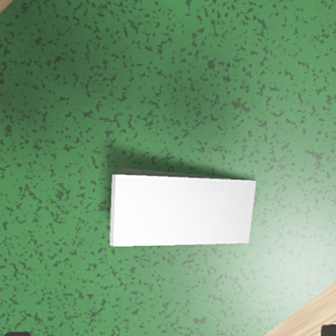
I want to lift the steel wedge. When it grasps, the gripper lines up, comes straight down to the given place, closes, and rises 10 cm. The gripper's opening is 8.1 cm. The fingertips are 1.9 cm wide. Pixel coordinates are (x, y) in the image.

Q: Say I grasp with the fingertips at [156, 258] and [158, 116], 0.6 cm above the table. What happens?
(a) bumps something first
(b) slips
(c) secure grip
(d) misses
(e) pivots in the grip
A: c
